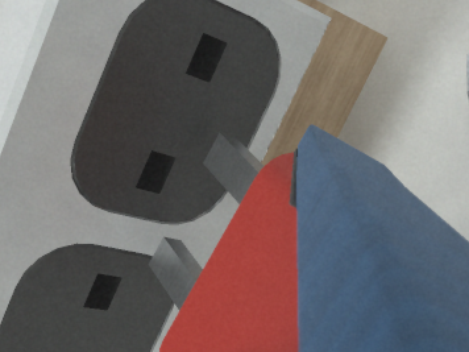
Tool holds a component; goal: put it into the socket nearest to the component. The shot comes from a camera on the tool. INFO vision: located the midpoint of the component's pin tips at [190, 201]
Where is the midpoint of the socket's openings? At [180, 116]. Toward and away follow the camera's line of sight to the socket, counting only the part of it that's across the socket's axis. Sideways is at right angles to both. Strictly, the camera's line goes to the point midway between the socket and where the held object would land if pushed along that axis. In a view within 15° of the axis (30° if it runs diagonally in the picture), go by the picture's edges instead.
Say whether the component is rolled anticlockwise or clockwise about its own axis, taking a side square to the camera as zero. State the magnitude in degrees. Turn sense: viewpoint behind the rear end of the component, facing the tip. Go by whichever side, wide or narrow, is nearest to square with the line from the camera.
29° anticlockwise
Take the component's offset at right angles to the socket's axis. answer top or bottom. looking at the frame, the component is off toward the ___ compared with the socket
bottom
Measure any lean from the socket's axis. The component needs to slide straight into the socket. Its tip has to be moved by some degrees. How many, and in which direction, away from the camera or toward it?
4 degrees, away from the camera.
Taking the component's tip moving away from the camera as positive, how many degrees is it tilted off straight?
-4°
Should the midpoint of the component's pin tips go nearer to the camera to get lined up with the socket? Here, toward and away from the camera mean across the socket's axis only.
yes
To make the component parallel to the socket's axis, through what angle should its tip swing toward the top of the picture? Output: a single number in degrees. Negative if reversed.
-3
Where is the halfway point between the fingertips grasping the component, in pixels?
[262, 288]
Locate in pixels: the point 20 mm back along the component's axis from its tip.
[242, 265]
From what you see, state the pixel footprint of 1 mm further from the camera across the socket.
5.0
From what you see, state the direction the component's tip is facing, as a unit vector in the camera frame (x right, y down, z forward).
[-0.50, -0.55, 0.67]
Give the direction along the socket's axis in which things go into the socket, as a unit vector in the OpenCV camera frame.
[-0.50, -0.48, 0.72]
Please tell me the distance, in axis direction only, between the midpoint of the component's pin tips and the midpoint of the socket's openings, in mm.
4
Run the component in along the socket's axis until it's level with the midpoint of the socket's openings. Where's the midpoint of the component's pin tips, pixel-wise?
[182, 192]
